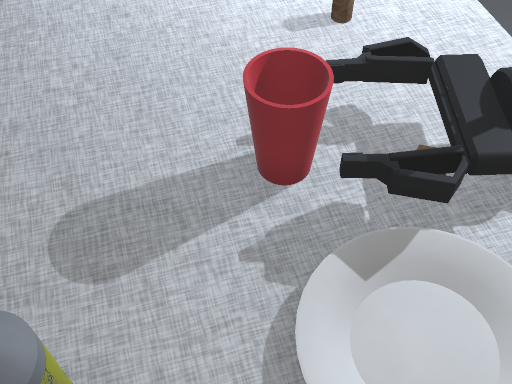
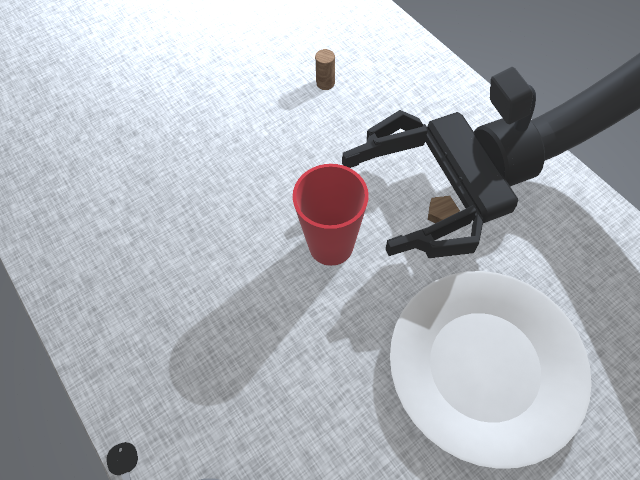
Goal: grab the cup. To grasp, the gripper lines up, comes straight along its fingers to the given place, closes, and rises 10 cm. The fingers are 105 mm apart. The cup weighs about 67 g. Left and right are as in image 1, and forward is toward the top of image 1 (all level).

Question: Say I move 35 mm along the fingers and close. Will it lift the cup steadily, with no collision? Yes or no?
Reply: Yes
